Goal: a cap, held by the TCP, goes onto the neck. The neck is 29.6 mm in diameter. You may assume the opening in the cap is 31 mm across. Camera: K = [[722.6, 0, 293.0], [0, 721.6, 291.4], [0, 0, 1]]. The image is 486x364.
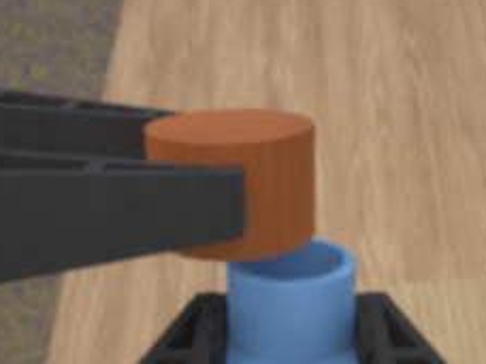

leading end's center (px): [236, 231]
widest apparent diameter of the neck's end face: 125 px
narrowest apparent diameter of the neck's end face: 47 px
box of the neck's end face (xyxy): [228, 236, 353, 283]
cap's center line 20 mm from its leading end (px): [231, 142]
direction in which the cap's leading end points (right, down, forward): [0.02, 0.91, 0.42]
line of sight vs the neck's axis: 68.0°
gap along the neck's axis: 6.6 mm
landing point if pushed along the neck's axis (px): [237, 259]
